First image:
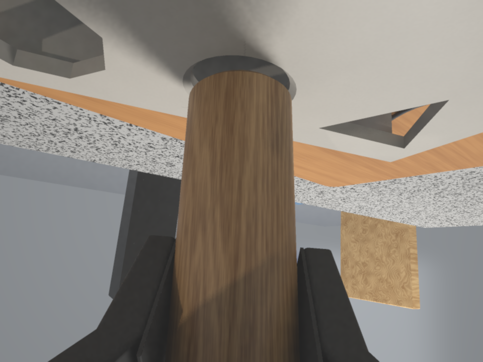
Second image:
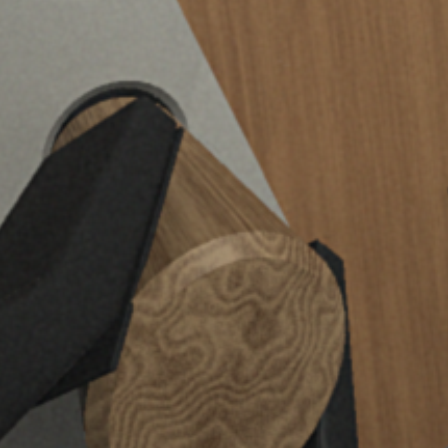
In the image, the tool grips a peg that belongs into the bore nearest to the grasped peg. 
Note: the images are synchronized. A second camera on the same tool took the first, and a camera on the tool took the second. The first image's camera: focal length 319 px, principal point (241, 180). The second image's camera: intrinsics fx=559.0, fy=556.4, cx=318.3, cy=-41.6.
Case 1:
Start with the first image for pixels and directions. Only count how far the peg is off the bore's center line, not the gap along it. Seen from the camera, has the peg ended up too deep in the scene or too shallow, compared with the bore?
Too shallow
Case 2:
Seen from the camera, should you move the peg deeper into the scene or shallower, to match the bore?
Deeper
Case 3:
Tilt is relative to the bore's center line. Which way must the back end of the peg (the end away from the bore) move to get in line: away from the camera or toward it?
Away from the camera
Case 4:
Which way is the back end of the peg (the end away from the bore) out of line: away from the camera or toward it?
Toward it
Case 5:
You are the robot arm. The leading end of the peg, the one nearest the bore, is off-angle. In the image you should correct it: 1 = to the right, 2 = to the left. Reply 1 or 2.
1
